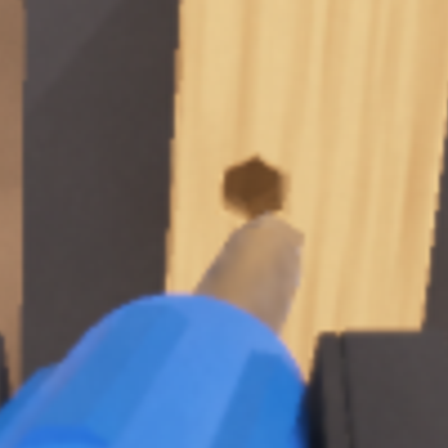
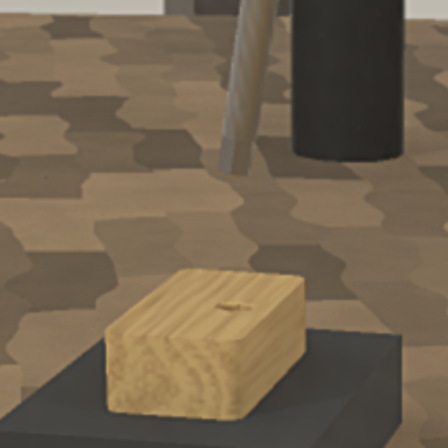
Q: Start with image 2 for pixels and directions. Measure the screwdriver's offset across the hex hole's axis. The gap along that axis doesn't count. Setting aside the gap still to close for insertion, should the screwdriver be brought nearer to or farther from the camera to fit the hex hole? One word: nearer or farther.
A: farther

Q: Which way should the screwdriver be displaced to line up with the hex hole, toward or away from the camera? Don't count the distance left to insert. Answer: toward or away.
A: away

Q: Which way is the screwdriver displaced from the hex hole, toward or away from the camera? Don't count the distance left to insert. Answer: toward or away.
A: toward

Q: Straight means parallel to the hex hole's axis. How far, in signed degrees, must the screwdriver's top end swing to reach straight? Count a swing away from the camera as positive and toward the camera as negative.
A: +10°

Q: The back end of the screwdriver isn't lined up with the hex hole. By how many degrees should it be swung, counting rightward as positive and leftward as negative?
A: -9°

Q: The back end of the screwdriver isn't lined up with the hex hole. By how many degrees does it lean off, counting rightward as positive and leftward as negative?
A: +9°
